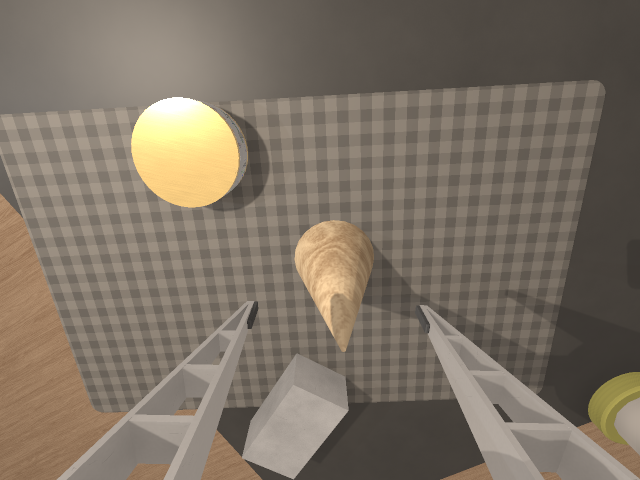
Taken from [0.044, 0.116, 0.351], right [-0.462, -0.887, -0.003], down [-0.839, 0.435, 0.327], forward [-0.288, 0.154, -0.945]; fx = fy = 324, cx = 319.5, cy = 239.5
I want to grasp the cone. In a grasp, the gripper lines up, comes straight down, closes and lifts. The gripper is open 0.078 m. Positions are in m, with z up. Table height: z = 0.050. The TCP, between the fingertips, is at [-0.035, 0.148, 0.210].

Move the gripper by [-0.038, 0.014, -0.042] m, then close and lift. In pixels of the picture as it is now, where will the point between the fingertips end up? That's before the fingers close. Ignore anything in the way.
[341, 327]

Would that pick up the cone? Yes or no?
Yes

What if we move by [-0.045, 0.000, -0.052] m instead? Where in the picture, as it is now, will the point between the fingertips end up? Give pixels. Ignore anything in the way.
[362, 318]

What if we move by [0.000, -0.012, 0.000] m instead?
[358, 297]
